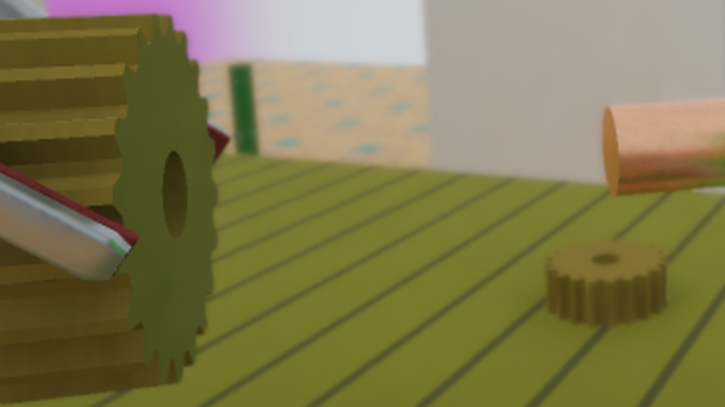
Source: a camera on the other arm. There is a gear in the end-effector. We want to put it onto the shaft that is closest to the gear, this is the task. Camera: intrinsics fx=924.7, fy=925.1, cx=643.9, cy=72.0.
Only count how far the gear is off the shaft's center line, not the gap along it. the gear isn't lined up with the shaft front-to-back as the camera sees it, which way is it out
back, away from the camera

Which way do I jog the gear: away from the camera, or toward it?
toward

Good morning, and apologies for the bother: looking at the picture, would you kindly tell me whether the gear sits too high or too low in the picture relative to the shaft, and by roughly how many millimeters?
Too low, by 1.2 mm

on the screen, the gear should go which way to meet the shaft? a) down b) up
b
